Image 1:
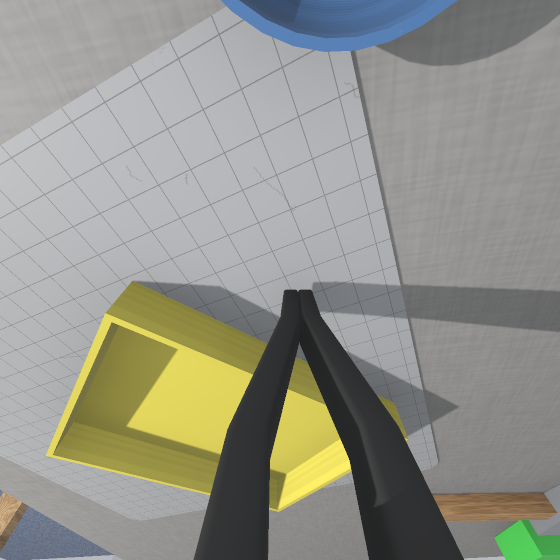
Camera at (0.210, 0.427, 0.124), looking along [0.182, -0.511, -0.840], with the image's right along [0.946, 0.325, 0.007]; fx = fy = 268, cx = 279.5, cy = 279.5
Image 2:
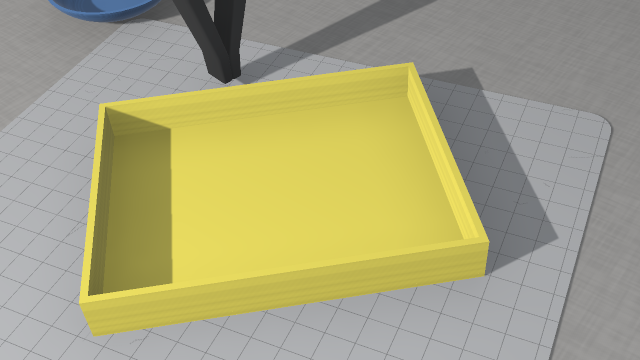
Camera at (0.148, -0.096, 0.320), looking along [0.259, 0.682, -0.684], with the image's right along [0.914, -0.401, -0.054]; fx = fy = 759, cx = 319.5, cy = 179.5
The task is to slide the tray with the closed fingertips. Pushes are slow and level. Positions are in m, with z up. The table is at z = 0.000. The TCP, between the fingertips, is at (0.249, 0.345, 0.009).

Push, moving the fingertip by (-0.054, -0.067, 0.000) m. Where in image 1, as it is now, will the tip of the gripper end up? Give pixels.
(180, 362)

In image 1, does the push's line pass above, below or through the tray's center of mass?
Above it

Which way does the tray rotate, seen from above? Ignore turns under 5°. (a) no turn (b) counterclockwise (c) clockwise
b
